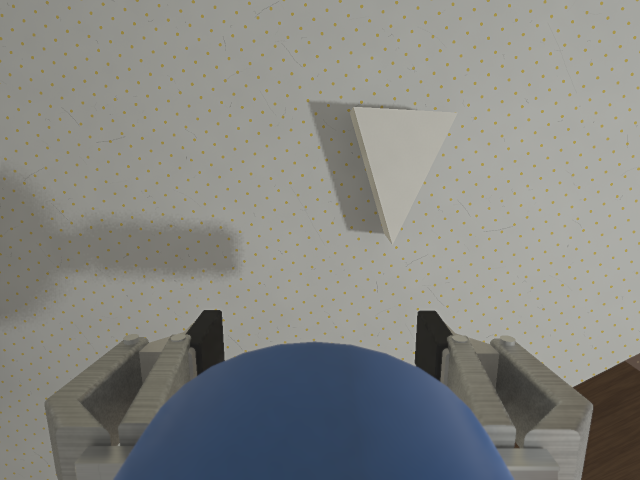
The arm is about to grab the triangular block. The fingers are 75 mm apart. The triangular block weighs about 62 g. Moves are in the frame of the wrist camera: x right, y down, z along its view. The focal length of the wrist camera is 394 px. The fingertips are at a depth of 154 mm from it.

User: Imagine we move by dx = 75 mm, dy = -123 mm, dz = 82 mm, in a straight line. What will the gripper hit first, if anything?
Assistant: The triangular block

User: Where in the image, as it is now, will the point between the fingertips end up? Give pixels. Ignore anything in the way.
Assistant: (444, 98)

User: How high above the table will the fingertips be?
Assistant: 6 mm
